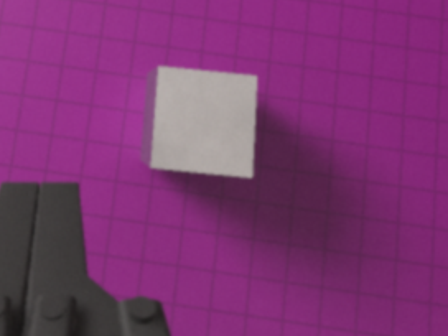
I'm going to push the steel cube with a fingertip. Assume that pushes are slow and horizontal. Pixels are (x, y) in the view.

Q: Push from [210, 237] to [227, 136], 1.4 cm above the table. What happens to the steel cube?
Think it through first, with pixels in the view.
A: In the view, it goes mostly up.
The center of mass is at [194, 120].
The push's line passes right of the center of mass.
Pushing up, right of the center of mass, turns it counterclockwise.
Answer: It slides, and turns counterclockwise by about 30° (seen from above).
